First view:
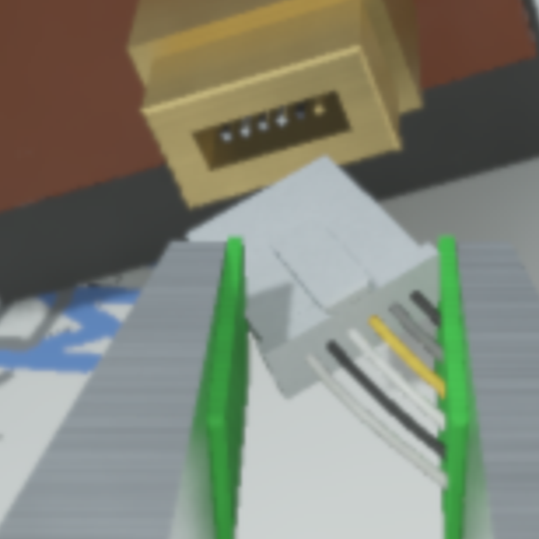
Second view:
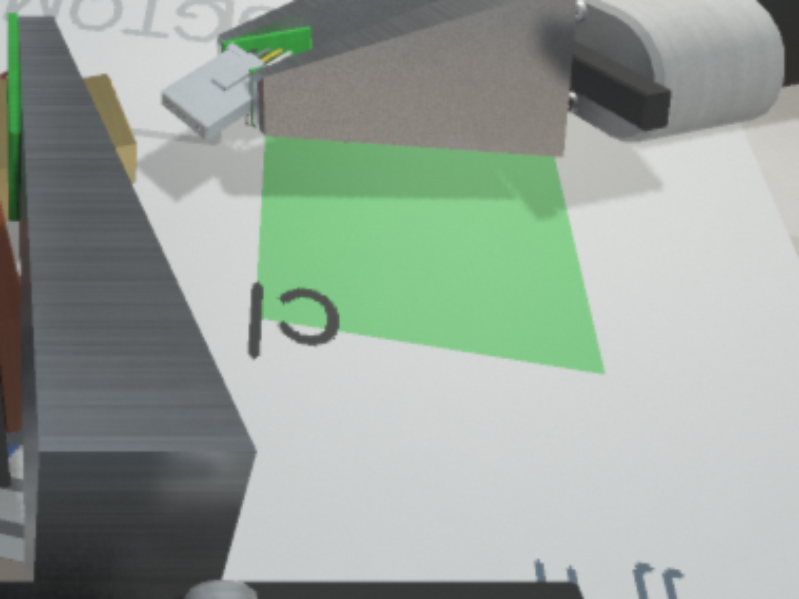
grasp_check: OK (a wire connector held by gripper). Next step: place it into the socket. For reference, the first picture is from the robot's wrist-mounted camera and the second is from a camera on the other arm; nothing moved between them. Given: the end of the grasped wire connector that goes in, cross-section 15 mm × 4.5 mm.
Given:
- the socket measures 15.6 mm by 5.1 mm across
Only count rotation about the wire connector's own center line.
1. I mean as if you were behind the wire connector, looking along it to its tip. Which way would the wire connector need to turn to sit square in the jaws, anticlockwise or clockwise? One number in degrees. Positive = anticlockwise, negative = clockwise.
-22

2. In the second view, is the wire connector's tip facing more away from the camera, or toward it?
Toward
